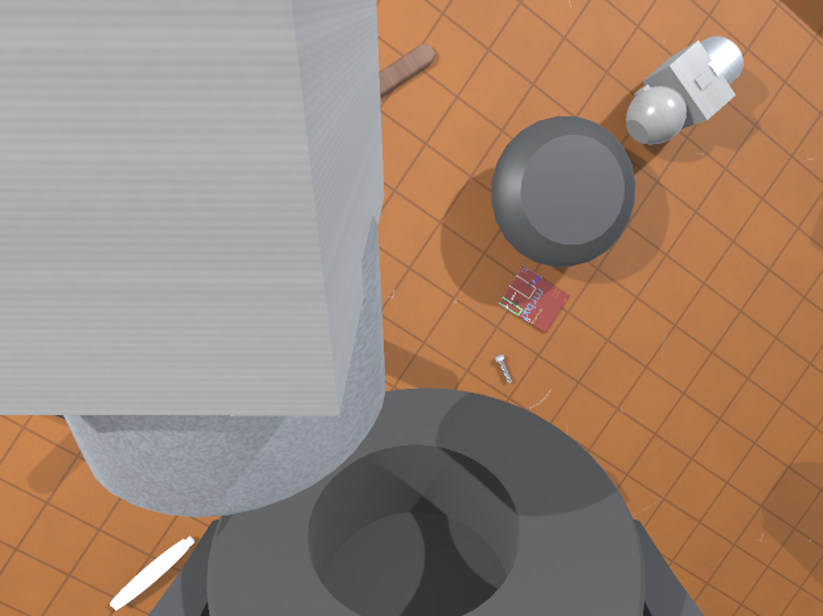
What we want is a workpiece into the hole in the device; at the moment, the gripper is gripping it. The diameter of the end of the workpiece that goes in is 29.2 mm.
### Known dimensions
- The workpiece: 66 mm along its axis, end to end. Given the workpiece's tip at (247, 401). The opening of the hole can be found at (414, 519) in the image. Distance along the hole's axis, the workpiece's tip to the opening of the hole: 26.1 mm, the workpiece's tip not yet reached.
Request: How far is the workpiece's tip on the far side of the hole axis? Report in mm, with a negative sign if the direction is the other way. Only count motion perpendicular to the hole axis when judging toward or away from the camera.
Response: -2.7
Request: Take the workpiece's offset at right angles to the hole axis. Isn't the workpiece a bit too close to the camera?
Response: Yes
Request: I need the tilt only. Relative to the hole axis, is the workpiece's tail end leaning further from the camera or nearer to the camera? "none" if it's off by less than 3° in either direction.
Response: Nearer
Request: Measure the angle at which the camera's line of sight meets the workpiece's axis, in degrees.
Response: 50°
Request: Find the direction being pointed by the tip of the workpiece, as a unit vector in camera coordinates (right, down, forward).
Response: [0.00, 0.86, 0.52]
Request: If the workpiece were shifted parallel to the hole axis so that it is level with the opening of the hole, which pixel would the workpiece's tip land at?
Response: (280, 562)
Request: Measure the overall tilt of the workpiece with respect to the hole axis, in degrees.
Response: 4°
